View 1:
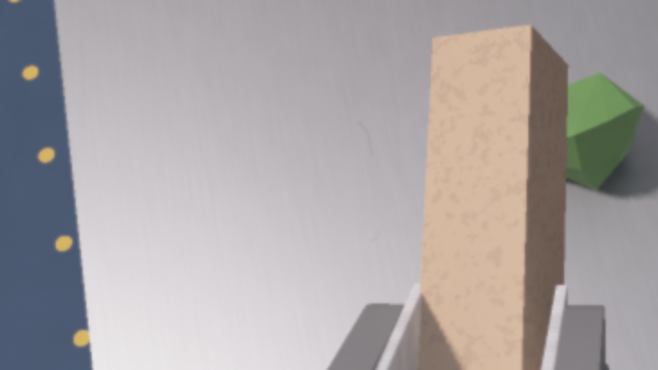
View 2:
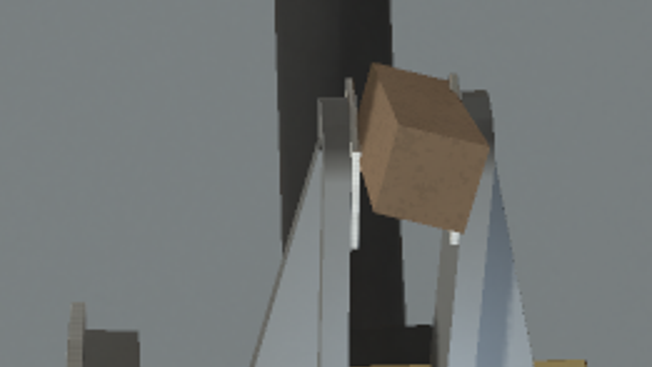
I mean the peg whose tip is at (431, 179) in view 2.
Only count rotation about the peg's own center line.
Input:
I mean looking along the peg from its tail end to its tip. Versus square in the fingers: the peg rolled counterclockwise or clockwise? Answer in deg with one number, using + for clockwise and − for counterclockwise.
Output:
-17

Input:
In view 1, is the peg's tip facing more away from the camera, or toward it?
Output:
away

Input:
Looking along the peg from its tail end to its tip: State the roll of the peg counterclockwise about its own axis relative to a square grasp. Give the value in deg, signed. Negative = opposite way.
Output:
17

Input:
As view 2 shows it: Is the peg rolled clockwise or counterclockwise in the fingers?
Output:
clockwise

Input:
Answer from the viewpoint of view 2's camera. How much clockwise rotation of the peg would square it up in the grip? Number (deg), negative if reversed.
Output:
-17
